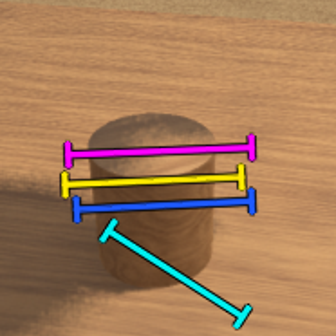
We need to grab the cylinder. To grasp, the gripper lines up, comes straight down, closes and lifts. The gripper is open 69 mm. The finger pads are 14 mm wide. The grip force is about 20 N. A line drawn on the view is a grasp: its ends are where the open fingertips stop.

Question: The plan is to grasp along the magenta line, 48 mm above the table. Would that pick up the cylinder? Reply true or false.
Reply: true
